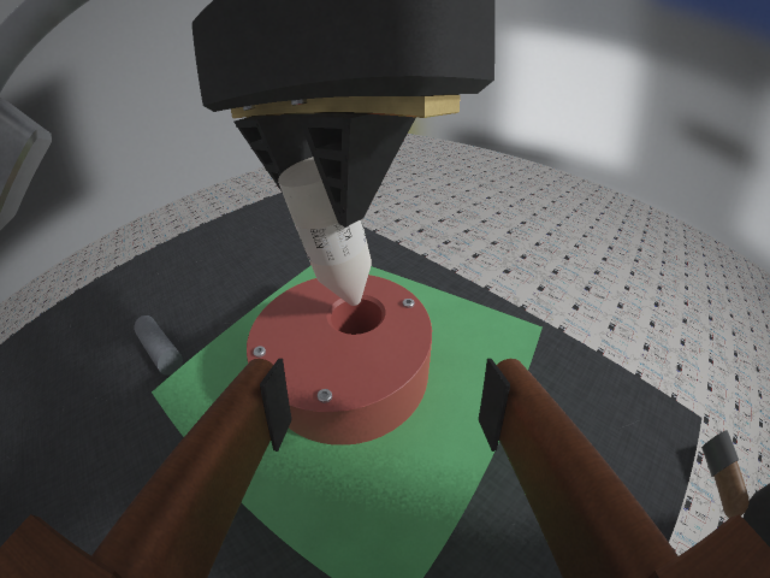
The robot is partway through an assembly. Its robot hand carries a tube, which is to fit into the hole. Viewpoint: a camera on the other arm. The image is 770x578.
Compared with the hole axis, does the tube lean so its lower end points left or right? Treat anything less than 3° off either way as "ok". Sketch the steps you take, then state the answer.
Lower end at (354, 300)
50 mm back along its center line: (329, 224)
If it were straight, that would be at (343, 215)
The difference has a component of 15.3 px left
At about 2.27 px/mm, that's 15.3 / 2.27 = 6.7 mm
Its back end leans asin(6.7 / 50) = 8° that way, so its lower end points right
Final answer: right
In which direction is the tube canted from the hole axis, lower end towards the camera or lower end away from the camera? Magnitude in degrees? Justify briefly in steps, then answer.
Lower end at (354, 300)
50 mm back along its center line: (329, 224)
If it were straight, that would be at (343, 215)
The difference has a component of 5.4 px towards the camera
At about 0.95 px/mm, that's 5.4 / 0.95 = 5.7 mm
Its back end leans asin(5.7 / 50) = 7° that way, so its lower end points away from the camera
Final answer: away, 7°
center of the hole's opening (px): (356, 313)
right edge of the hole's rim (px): (381, 309)
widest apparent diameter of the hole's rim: 52 px
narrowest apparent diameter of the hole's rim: 35 px
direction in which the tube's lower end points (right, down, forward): [0.15, 0.68, 0.71]
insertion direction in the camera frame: [0.04, 0.78, 0.62]
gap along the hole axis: 9.0 mm
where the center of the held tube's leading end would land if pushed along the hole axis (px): (356, 313)
